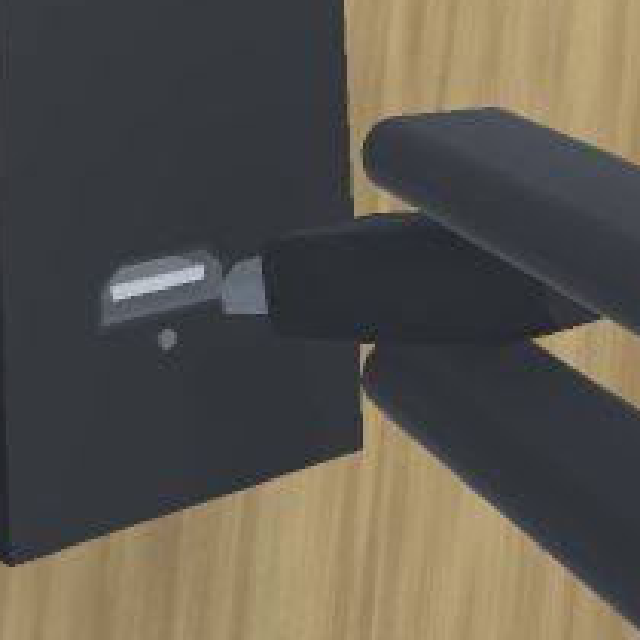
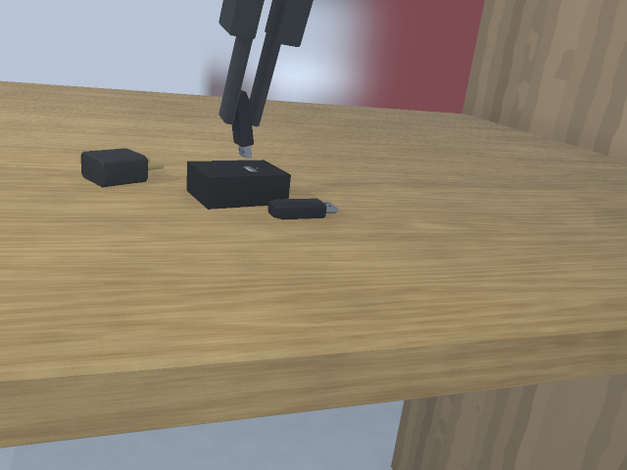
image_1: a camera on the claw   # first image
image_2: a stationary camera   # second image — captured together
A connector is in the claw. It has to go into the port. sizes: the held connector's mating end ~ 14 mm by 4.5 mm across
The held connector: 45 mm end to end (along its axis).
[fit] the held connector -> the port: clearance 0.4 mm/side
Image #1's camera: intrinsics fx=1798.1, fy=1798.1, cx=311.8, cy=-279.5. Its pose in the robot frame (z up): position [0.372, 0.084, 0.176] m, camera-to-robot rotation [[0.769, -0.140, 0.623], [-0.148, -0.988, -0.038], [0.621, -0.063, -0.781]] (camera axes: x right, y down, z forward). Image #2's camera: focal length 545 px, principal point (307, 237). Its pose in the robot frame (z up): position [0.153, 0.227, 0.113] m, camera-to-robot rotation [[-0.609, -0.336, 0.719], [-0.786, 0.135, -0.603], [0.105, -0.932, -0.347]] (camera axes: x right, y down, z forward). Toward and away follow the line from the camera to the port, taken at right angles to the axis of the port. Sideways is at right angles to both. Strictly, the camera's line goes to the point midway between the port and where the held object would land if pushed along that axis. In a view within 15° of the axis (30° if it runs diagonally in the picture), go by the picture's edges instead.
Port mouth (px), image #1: (163, 284)
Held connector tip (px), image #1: (276, 276)
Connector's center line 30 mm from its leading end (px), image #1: (477, 273)
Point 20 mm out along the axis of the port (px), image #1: (284, 323)
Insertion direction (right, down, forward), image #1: [-0.62, 0.06, 0.78]
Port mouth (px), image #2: (250, 168)
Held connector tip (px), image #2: (245, 156)
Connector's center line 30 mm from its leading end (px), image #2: (240, 113)
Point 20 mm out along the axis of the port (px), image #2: (252, 140)
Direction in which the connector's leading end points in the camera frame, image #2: [0.05, 0.90, 0.43]
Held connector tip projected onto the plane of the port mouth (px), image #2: (244, 165)
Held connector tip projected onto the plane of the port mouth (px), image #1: (235, 264)
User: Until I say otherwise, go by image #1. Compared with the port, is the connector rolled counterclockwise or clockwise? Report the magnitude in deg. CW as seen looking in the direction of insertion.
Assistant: 0°
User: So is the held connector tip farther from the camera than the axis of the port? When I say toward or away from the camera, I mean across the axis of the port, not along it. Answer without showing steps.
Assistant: Yes
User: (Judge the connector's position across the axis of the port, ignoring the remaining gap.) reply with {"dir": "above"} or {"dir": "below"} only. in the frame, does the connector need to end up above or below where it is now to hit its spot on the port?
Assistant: {"dir": "below"}
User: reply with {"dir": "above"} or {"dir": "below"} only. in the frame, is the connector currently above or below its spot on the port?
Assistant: {"dir": "above"}
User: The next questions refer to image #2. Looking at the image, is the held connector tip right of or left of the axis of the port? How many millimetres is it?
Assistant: Left, 4.0 mm
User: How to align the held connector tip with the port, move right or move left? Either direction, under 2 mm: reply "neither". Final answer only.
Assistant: Right
